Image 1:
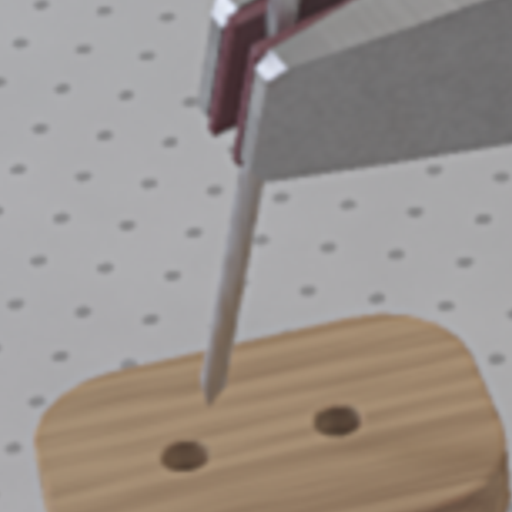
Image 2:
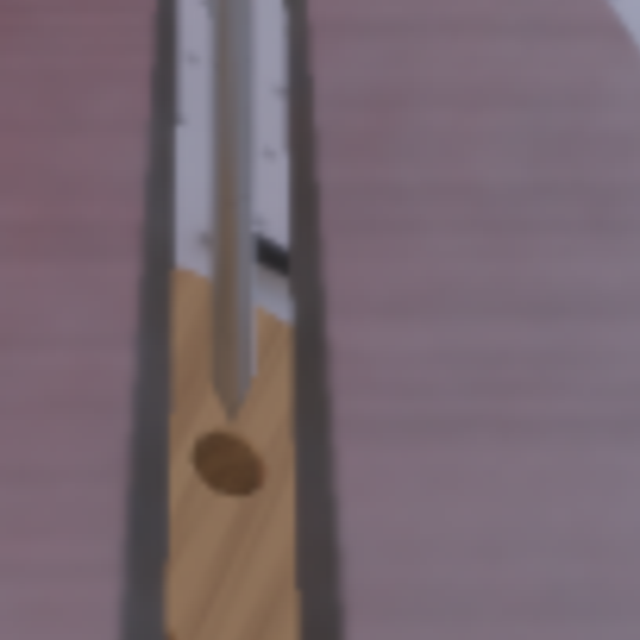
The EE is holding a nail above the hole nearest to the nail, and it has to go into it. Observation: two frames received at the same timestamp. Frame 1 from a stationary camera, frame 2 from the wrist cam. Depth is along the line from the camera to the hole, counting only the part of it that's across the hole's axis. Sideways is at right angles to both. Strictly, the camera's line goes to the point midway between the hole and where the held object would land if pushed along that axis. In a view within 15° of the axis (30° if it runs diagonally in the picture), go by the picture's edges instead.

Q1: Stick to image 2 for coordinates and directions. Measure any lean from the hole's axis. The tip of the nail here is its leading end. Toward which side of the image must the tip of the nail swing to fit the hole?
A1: Left
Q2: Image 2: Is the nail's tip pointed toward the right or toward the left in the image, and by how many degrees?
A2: Toward the right, 18°
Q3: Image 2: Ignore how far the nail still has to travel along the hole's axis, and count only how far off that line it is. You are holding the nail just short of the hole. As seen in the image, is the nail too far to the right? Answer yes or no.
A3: No
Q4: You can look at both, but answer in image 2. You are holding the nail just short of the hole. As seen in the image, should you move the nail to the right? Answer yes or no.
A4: Yes
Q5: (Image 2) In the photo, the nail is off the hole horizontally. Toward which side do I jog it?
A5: The right side
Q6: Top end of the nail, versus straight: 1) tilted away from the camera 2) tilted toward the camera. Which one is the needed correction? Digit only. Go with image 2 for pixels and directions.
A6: 1
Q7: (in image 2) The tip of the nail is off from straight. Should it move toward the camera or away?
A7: toward
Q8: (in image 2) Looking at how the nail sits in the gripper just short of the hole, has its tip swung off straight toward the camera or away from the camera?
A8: Its tip has swung 9° away from the camera.
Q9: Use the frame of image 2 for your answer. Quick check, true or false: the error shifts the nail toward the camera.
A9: True
